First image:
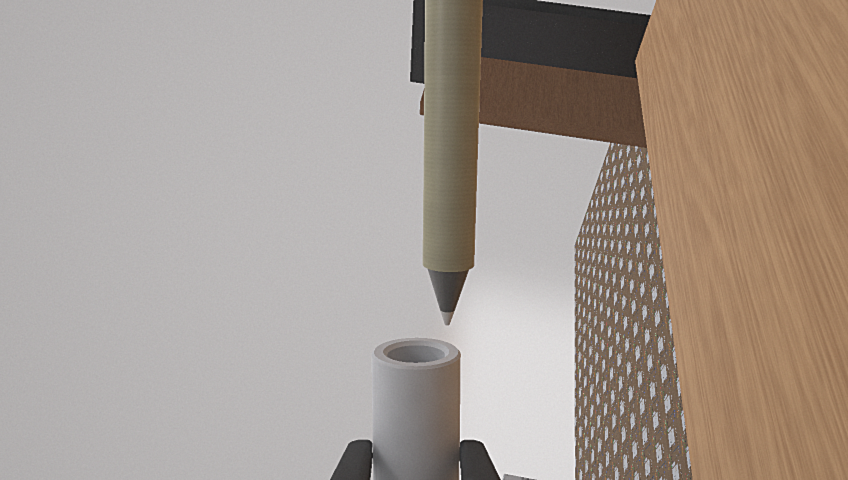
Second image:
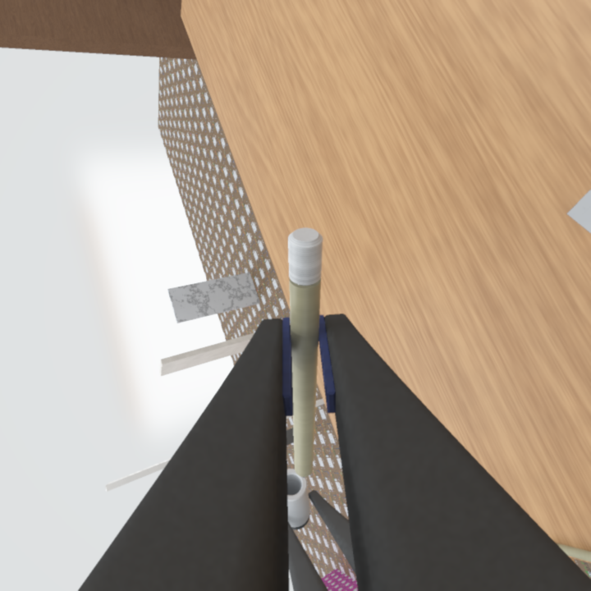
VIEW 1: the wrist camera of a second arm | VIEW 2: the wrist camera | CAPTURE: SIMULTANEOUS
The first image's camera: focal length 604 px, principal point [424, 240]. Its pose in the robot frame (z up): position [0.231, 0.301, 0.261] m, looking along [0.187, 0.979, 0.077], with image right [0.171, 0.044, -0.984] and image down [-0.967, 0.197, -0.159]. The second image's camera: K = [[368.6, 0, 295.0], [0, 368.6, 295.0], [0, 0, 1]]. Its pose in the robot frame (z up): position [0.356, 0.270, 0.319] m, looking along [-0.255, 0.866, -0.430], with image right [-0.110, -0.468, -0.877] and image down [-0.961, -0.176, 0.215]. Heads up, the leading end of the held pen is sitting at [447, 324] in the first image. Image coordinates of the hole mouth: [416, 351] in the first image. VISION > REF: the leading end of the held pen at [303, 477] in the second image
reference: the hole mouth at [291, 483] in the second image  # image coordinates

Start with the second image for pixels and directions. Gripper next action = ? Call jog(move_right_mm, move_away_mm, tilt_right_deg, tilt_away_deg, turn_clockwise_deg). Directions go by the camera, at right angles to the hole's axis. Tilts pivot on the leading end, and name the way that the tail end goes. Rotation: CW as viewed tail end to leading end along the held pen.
jog(-5.9, 0.8, -3, 4, 0)

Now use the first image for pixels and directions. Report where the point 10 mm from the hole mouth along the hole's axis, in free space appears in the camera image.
[416, 291]

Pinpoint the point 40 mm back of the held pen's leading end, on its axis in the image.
[452, 56]

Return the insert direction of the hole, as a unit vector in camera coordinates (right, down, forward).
[0.00, 0.99, 0.16]

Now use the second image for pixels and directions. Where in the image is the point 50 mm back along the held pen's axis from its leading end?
[304, 415]

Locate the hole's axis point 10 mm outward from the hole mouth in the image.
[289, 472]

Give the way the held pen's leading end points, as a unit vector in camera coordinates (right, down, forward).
[0.01, 0.76, 0.65]

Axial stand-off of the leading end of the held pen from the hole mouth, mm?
5.5 mm

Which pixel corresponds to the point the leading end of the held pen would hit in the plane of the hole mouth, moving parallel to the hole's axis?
[304, 483]

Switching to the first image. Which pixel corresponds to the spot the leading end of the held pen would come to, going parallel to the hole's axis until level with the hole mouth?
[446, 358]

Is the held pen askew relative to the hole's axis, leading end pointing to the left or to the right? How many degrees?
Left, 1°
